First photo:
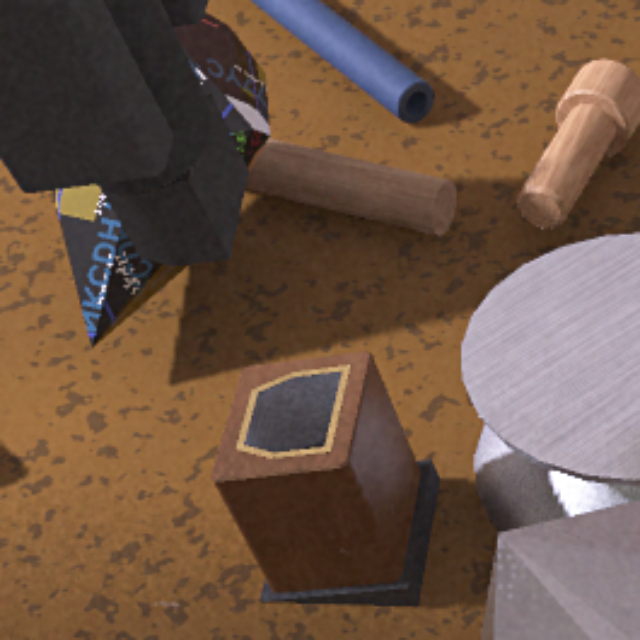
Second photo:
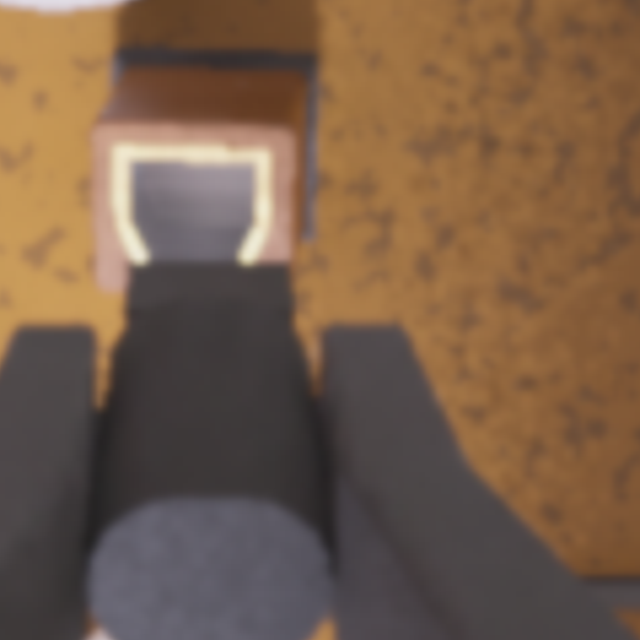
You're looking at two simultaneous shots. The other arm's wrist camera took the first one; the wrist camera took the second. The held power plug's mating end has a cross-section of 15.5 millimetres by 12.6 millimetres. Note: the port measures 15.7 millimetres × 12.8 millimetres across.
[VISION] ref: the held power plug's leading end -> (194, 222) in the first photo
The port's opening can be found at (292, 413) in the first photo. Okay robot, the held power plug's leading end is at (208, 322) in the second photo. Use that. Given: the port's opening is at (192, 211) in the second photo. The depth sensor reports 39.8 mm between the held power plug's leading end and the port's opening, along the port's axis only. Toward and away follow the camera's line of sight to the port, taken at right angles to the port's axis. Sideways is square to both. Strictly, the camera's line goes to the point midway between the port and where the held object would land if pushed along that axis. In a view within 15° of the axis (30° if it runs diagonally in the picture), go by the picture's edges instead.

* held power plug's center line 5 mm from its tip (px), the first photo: (178, 193)
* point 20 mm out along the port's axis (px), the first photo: (242, 309)
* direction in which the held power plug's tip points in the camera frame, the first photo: [0.23, 0.56, 0.80]
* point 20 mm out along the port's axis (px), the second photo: (171, 271)
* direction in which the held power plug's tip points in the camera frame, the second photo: [0.00, -0.42, 0.91]
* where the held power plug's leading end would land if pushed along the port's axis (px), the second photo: (244, 194)
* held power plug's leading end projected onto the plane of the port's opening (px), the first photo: (299, 442)
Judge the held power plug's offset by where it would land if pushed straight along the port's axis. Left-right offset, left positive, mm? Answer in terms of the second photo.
-5 mm
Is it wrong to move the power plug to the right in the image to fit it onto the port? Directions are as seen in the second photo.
Yes
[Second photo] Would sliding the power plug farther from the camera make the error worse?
No
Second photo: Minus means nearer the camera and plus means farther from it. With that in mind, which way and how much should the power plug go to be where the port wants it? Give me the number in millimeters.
+4 mm
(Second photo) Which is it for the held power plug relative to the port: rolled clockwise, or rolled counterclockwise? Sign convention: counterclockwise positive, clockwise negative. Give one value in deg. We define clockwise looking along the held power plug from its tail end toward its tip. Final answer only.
0
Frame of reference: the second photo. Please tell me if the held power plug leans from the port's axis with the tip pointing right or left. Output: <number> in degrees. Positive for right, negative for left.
-6
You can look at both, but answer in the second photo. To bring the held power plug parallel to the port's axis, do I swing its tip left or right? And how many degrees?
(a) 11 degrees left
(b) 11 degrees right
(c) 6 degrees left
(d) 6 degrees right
d
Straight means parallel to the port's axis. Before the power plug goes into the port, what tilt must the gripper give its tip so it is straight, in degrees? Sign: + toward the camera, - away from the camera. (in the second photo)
+3°
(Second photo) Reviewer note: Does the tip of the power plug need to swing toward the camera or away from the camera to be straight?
The tip needs to swing 3° toward the camera.
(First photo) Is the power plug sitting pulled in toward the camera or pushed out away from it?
Pulled in toward the camera, 7 mm.
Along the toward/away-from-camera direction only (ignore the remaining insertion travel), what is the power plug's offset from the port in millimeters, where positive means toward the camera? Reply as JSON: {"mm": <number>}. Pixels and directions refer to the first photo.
{"mm": 7}
